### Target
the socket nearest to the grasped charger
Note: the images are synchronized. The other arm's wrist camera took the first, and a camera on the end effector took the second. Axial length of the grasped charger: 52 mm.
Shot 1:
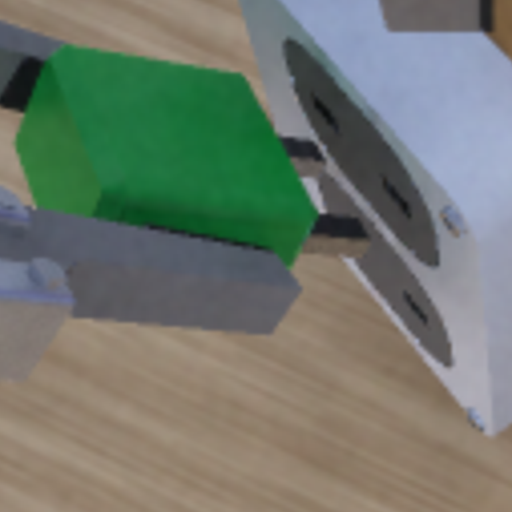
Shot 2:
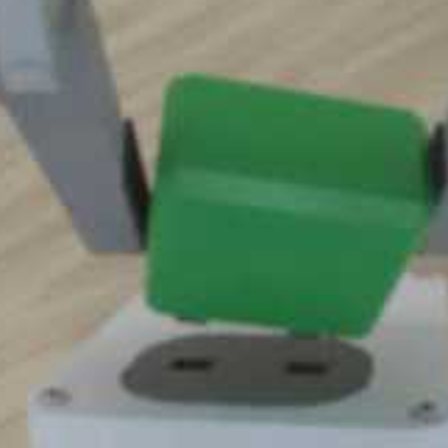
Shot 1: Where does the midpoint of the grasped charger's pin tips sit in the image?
(339, 198)
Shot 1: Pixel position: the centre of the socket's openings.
(360, 154)
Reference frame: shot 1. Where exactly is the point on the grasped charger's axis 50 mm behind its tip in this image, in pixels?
(68, 166)
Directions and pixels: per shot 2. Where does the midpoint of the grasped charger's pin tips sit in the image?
(247, 323)
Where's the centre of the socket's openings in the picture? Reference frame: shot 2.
(248, 366)
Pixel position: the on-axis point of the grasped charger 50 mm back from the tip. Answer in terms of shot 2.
(300, 147)
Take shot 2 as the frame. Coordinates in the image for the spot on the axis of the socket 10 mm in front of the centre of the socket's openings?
(246, 315)
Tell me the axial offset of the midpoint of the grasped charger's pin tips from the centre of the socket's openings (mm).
6 mm
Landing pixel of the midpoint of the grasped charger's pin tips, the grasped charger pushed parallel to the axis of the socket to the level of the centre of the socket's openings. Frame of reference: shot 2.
(248, 353)
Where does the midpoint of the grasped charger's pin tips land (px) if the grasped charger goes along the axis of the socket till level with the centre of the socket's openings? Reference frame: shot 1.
(368, 179)
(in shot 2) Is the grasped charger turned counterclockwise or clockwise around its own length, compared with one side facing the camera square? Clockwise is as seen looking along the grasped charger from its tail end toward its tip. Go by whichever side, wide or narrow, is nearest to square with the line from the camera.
counterclockwise
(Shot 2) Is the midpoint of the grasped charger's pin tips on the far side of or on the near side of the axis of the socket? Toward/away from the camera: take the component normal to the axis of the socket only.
far side
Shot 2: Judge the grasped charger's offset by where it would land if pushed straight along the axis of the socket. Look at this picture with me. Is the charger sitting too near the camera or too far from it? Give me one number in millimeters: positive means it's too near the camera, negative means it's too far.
-7 mm
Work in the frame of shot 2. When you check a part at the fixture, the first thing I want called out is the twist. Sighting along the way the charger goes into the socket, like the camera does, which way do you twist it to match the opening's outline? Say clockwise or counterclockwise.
clockwise
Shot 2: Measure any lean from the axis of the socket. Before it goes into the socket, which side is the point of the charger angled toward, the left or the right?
It's angled toward the left.
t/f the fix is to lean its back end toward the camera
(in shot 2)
false
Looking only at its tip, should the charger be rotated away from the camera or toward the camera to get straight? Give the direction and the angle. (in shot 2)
Toward the camera, 41°
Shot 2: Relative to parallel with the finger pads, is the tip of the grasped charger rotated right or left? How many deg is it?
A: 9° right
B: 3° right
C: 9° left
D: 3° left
C
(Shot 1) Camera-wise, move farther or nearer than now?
Nearer
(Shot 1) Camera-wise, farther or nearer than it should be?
Farther
